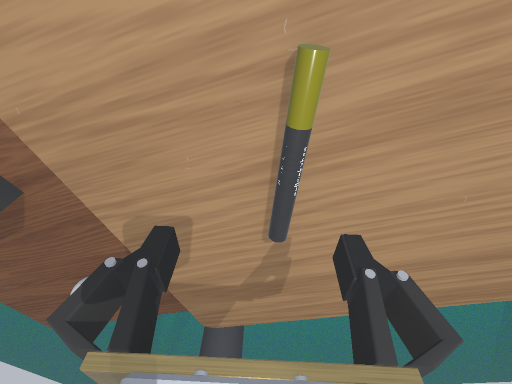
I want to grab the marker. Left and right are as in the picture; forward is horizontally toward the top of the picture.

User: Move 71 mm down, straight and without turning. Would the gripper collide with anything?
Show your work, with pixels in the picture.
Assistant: Path of the gripper's tip: (256, 242) to (259, 172)
Height above the table: 56 mm to -15 mm
After 56 mm, a finger hits the table at (324, 175).
Answer: Yes
